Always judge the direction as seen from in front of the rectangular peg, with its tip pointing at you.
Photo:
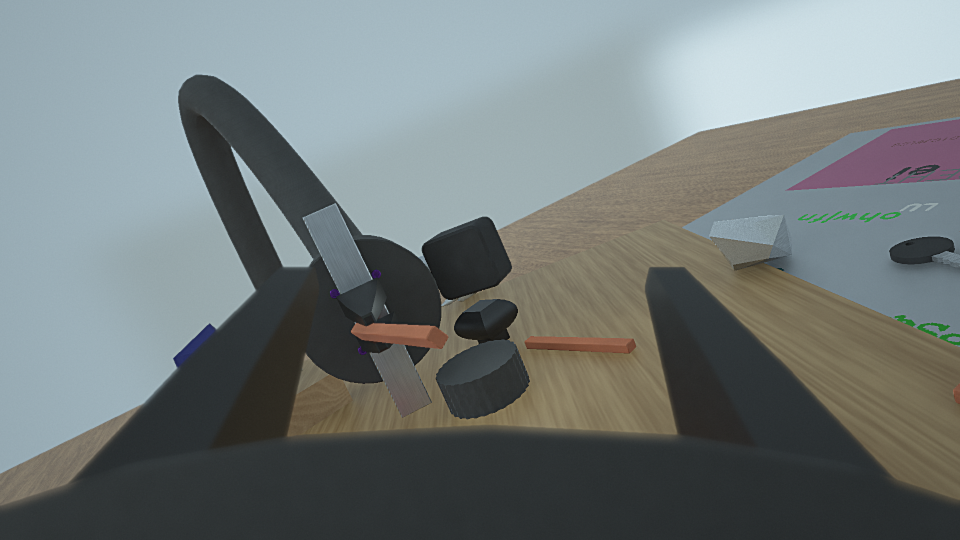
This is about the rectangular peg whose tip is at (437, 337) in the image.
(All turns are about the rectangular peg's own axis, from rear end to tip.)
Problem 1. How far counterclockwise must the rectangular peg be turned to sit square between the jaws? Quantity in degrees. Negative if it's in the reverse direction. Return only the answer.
-29

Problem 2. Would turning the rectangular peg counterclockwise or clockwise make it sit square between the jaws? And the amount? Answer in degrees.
Clockwise, 29°
